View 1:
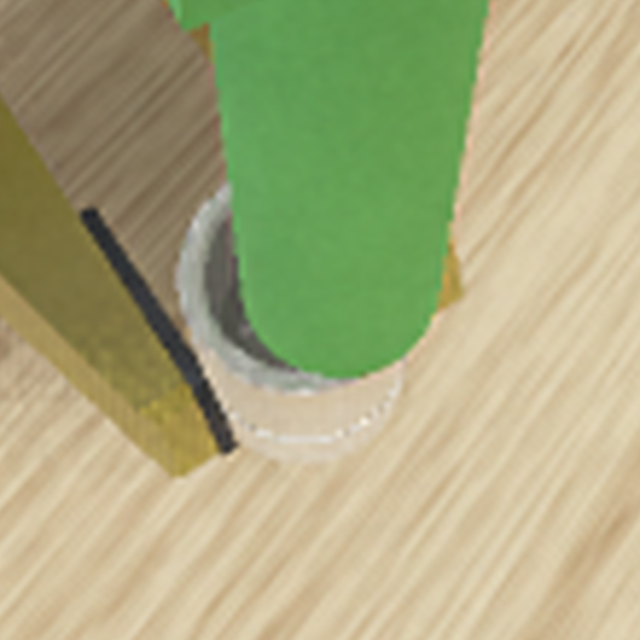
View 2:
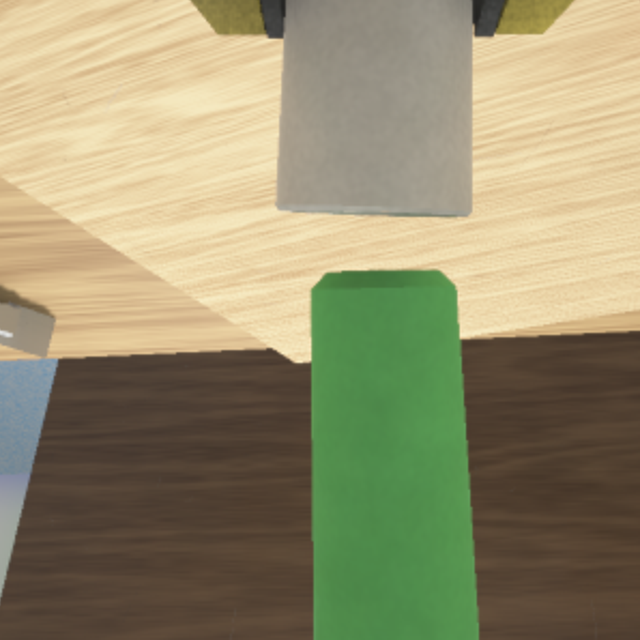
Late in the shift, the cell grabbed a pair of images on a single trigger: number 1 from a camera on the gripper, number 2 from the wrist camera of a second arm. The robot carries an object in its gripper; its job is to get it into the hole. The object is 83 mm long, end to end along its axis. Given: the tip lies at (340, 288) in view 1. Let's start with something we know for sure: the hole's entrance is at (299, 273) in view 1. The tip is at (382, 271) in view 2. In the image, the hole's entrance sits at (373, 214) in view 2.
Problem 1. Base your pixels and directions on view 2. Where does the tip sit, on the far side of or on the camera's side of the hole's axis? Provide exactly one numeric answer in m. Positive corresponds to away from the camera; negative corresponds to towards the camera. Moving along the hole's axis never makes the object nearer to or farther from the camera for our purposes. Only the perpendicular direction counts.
0.0039
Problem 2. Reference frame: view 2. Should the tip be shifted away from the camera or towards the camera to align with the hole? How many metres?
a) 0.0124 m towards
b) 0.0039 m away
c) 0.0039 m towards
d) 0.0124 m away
c
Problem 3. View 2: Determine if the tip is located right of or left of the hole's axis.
right
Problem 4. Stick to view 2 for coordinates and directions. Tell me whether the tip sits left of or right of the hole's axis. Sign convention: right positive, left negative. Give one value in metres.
0.0011
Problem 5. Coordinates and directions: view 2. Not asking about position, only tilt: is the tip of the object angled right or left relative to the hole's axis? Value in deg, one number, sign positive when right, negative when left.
-3
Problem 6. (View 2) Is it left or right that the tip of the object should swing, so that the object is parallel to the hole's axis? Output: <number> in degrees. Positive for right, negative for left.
3
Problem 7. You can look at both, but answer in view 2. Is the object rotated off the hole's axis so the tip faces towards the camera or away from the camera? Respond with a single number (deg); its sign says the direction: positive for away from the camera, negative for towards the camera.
5
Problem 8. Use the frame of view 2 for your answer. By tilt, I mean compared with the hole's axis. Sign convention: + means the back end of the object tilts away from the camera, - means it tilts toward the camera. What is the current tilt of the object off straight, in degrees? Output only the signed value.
-5
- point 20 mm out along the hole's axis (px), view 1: (294, 198)
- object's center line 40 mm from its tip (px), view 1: (346, 35)
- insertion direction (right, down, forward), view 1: [0.02, 0.37, 0.93]
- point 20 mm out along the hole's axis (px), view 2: (367, 437)
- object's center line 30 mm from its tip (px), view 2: (395, 620)
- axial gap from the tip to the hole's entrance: 0.0055 m
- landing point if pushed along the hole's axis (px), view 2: (383, 215)
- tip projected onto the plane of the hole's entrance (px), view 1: (340, 306)
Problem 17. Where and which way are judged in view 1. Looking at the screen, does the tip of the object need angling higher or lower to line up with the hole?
Higher
